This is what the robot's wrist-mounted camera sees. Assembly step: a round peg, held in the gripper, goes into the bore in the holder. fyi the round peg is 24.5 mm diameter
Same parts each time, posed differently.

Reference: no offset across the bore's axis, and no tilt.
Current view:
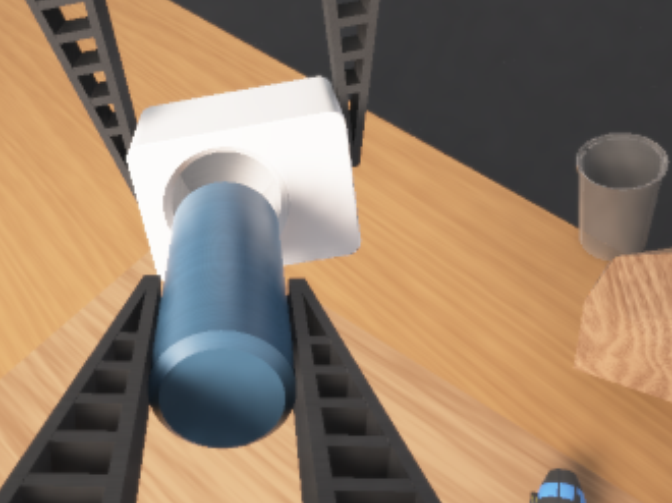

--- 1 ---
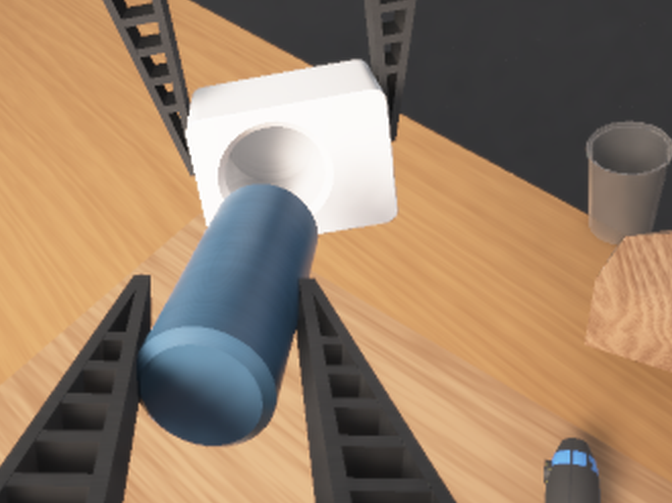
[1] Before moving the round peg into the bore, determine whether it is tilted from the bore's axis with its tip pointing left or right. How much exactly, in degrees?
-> Right, 12°
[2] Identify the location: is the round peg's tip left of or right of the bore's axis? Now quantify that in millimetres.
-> Left, 3 mm
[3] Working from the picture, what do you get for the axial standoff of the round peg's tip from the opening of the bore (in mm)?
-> 31 mm

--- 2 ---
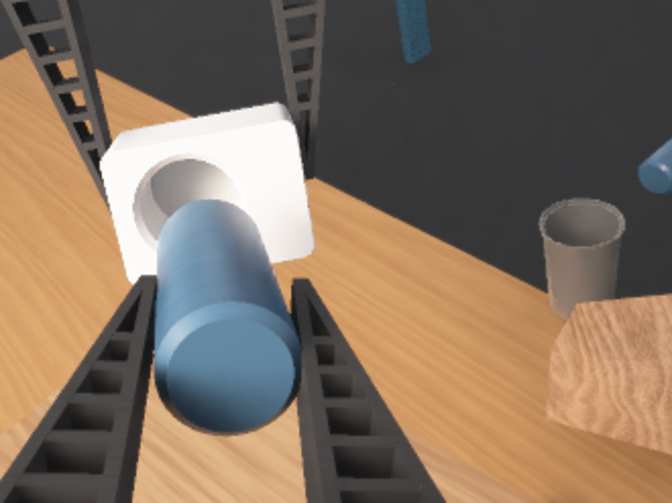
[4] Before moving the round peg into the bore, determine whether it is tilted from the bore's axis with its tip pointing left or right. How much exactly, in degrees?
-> Left, 5°
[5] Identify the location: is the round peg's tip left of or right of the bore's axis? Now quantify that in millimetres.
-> Right, 6 mm
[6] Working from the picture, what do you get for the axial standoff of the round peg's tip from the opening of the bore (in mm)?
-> 28 mm

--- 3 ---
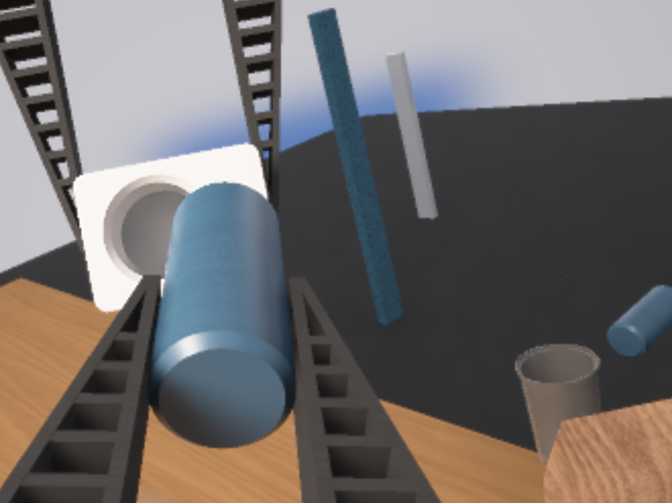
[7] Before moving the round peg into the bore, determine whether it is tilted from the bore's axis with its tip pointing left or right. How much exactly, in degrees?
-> Right, 2°
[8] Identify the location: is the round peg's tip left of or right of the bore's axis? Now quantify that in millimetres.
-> Right, 18 mm
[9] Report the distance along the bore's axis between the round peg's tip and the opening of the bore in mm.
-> Unclear from nearly end-on: probably 30 to 53 mm. A look from the side would help.

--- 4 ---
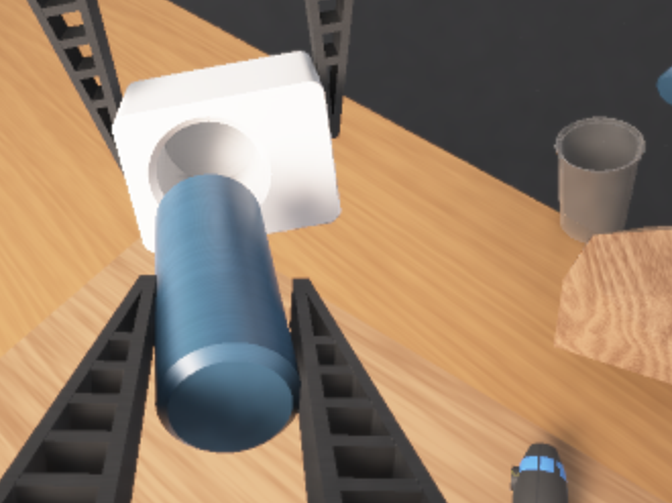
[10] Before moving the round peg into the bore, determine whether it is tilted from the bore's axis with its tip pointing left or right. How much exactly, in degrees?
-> Left, 4°
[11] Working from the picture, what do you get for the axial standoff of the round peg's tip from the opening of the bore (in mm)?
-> 20 mm

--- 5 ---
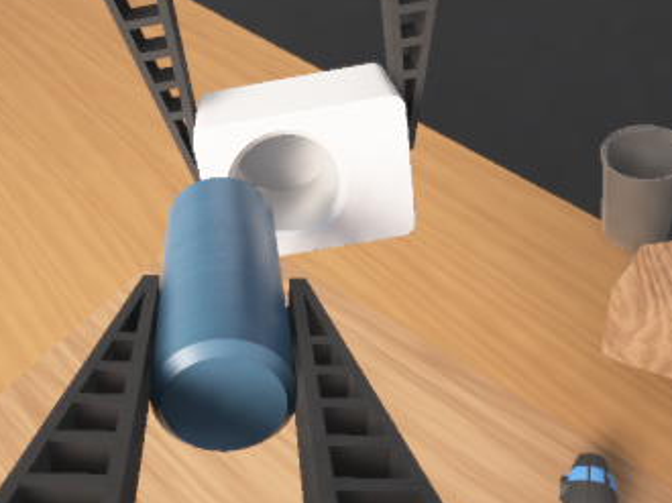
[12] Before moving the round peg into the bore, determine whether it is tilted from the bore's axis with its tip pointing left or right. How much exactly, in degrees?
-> Left, 1°
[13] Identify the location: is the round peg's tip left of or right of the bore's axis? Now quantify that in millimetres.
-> Left, 17 mm
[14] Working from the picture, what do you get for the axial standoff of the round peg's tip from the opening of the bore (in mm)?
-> 19 mm

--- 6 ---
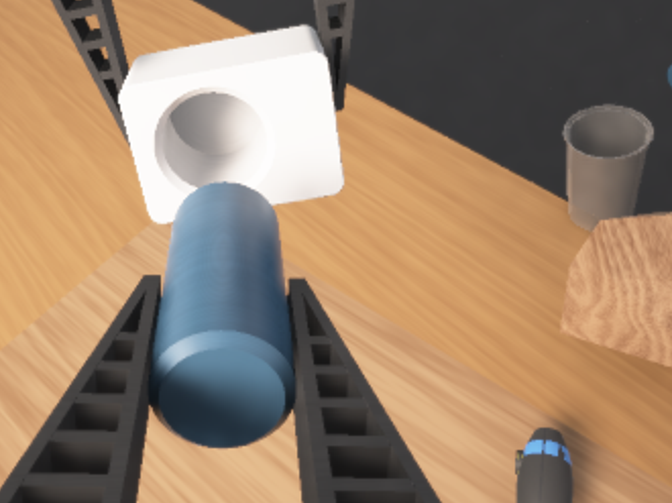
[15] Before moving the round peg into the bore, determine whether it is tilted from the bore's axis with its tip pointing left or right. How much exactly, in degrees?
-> 0°
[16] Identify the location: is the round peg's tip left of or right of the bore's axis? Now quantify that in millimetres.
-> Right, 4 mm
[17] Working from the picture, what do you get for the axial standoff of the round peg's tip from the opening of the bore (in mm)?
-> 25 mm

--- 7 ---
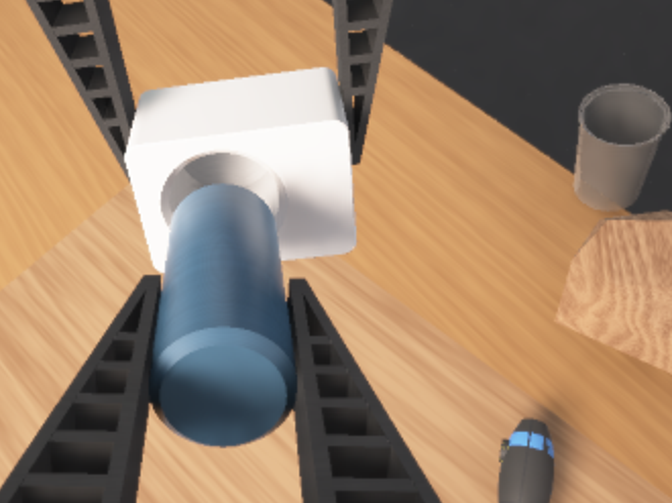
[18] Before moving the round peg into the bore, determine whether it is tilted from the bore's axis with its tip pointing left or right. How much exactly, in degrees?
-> Left, 1°
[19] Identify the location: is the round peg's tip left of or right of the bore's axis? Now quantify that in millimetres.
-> 0 mm
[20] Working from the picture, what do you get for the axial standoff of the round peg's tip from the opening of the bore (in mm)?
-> 10 mm
